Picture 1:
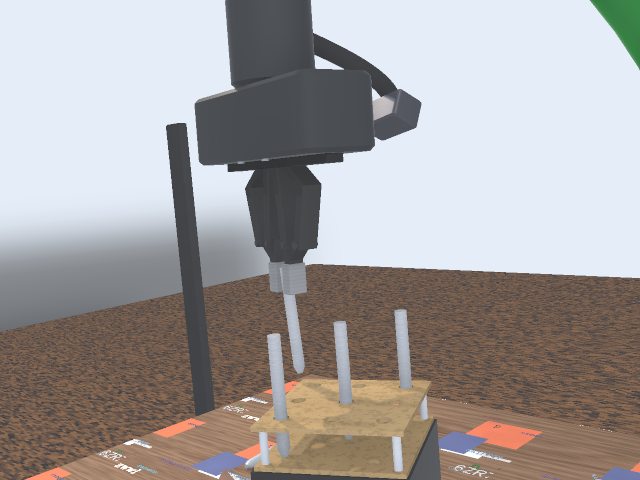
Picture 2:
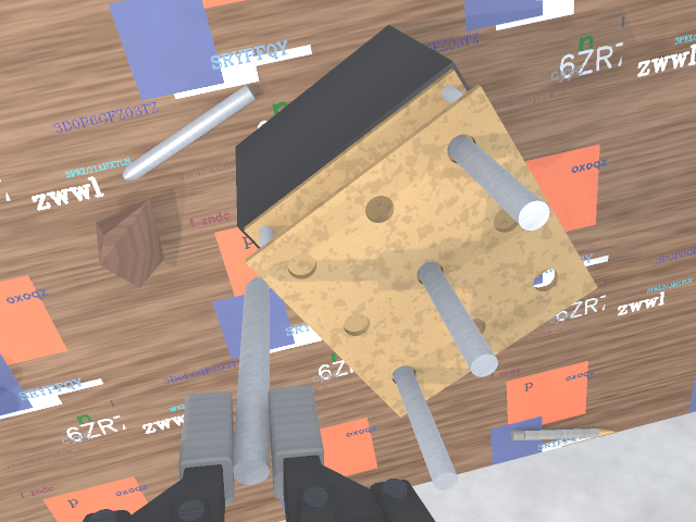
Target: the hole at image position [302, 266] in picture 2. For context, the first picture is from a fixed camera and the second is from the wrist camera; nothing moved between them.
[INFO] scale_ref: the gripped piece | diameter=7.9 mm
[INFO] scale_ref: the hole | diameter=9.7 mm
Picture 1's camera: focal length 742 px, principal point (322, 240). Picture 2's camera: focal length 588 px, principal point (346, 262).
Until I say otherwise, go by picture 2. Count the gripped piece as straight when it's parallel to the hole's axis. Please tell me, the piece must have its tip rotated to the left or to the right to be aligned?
To the left.
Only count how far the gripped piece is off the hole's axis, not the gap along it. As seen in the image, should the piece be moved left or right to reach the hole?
Right
